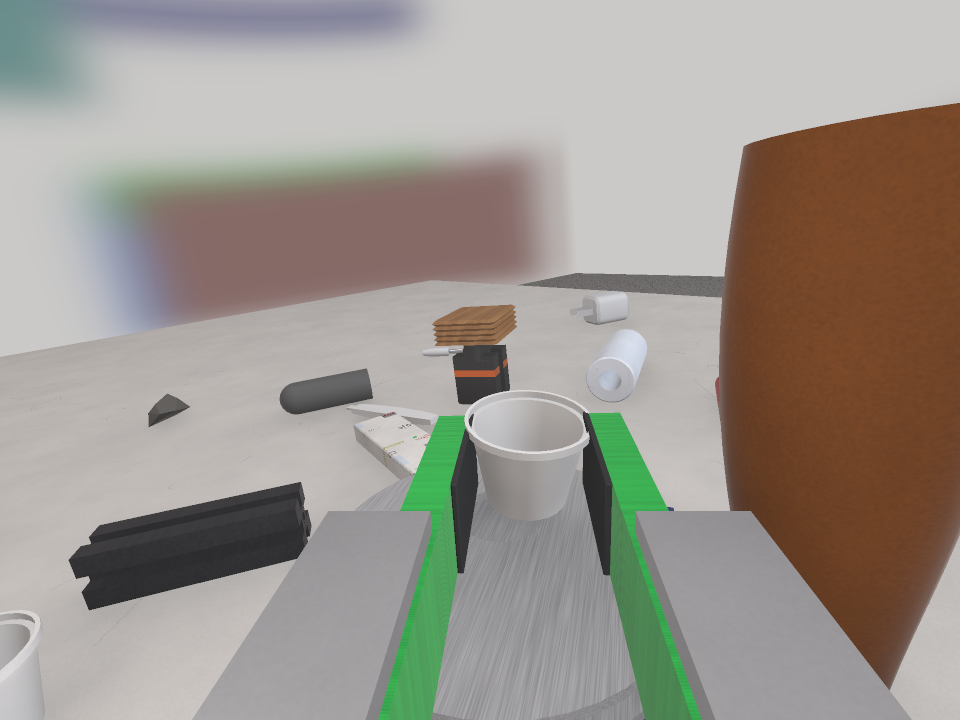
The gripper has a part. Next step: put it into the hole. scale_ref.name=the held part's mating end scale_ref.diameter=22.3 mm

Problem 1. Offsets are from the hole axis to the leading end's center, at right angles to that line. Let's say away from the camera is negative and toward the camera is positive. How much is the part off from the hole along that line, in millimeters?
+3 mm
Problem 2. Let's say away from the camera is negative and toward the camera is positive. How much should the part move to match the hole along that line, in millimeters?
-3 mm
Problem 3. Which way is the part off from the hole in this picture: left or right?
right
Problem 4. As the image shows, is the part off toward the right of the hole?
Yes
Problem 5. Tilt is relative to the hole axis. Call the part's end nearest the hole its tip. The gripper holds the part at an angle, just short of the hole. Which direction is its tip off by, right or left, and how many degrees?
Left, 2.0 degrees
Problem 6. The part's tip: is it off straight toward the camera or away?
Away, by 5.1°.
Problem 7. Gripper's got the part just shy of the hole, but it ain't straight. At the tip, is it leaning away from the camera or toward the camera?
Away
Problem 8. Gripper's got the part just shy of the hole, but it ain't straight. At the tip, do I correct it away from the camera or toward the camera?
Toward
